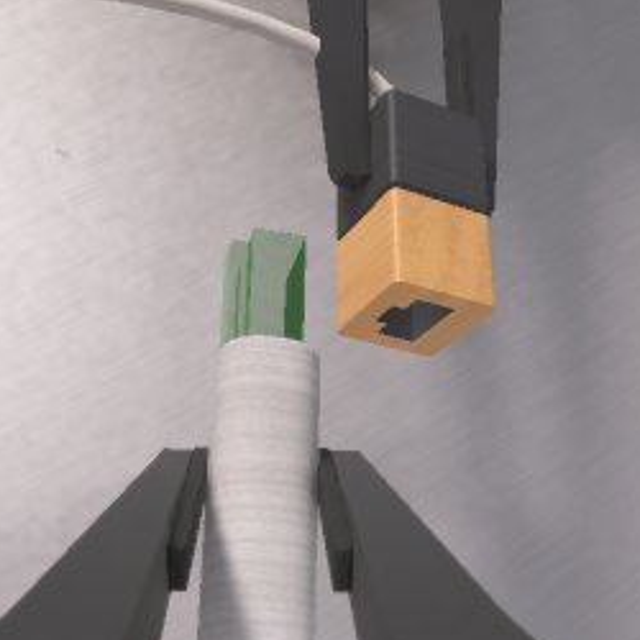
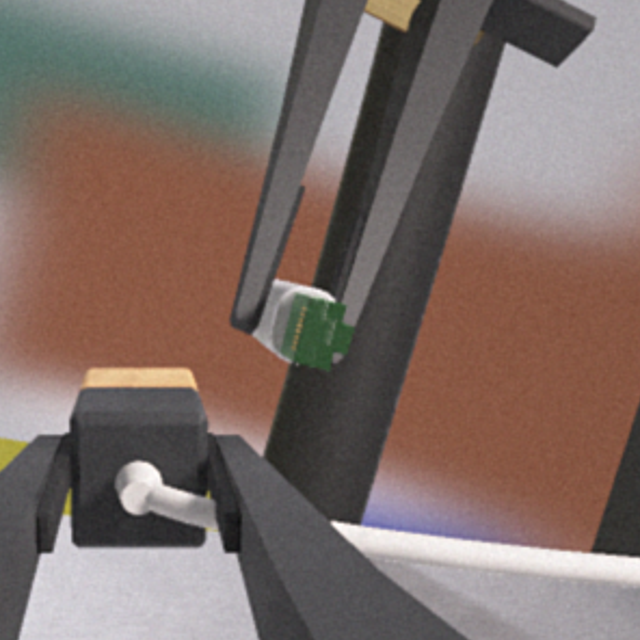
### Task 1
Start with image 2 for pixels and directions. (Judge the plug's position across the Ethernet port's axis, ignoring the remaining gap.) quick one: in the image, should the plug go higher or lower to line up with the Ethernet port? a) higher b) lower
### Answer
b
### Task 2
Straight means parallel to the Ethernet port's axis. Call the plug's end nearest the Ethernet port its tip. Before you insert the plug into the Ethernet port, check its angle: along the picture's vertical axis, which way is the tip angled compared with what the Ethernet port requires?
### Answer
Up
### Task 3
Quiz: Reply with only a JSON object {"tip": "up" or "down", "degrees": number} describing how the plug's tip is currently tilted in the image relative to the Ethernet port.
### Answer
{"tip": "up", "degrees": 2}
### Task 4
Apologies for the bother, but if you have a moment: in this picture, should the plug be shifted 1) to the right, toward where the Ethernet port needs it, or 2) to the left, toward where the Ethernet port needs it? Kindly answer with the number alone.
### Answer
2
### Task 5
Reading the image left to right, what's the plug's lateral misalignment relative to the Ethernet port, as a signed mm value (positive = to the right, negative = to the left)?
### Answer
+31 mm
